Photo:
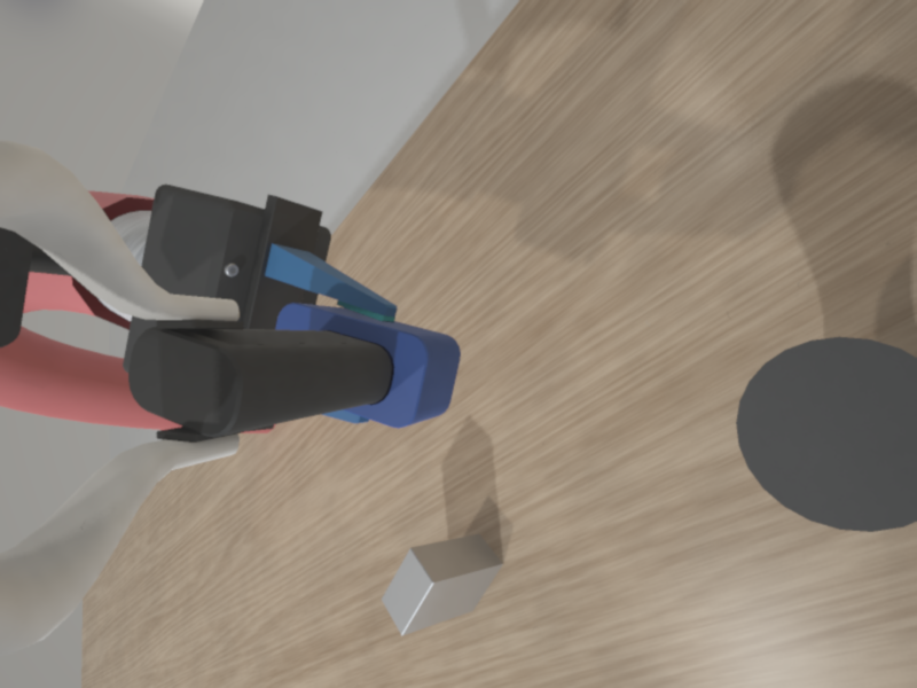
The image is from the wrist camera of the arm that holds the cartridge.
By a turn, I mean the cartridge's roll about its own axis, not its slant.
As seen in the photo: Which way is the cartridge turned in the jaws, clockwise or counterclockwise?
clockwise
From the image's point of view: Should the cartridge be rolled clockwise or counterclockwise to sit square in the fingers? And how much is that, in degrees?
counterclockwise, 14°
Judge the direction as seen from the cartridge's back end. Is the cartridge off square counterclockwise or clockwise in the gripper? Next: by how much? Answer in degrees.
clockwise, 14°
